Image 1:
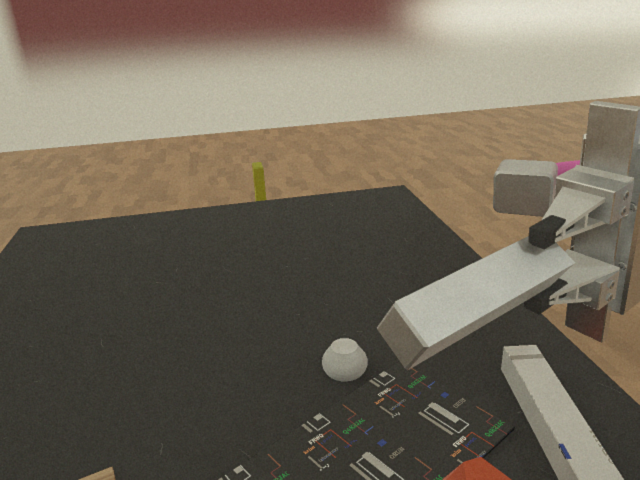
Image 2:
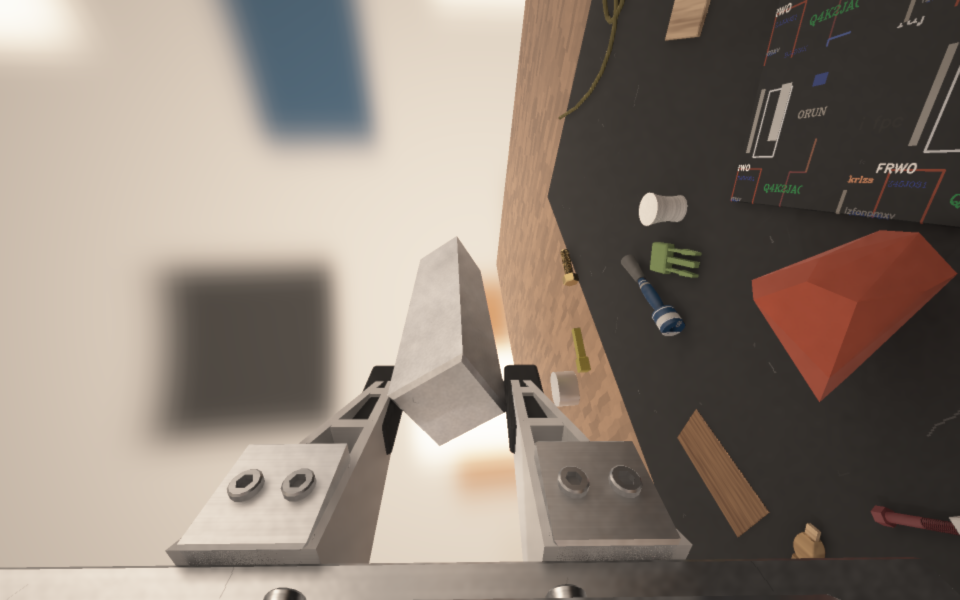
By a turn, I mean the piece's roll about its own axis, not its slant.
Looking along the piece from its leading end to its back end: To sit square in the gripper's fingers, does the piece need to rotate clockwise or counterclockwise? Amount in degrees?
Counterclockwise, 32°

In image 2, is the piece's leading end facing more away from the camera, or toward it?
Away

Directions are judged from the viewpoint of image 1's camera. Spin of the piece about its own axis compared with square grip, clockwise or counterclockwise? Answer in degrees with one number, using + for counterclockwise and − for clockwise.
-32
